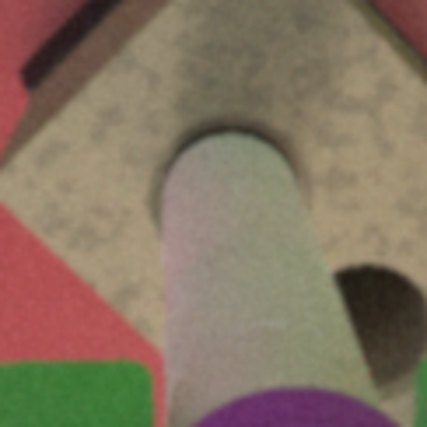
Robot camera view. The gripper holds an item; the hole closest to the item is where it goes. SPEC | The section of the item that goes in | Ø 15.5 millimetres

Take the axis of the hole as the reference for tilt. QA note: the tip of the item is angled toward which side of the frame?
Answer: Left
